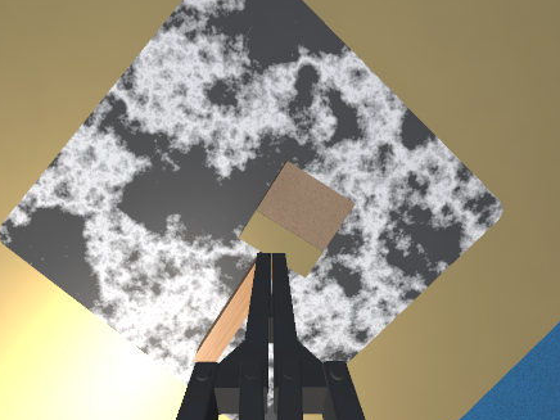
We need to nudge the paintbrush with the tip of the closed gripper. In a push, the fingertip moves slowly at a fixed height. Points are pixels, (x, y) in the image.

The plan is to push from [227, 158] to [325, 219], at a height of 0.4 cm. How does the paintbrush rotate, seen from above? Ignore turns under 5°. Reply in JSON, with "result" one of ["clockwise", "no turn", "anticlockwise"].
{"result": "clockwise"}
